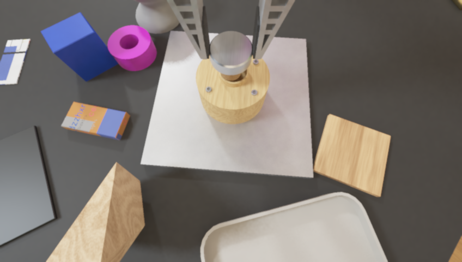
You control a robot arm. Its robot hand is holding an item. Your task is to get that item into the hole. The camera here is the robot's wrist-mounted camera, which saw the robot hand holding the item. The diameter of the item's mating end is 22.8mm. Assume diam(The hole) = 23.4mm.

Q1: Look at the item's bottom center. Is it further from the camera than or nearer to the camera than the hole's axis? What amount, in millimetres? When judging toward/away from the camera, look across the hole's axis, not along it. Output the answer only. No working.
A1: Nearer, 2.7 mm
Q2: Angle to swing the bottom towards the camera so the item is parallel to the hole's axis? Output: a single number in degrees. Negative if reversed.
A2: +2.4
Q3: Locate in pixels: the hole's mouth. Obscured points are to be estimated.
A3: [233, 70]
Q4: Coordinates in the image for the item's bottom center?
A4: [230, 71]
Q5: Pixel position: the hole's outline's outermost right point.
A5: [247, 70]
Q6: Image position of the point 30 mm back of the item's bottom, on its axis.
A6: [231, 47]
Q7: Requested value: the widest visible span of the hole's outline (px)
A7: 27 px
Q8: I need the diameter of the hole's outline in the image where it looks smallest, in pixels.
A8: 23 px
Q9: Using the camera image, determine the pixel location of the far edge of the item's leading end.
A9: [231, 63]
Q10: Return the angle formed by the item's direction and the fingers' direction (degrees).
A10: 2.4°
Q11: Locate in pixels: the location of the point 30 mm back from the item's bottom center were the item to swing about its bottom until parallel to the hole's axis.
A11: [230, 46]
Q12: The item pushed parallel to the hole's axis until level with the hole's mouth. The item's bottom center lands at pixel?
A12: [230, 73]
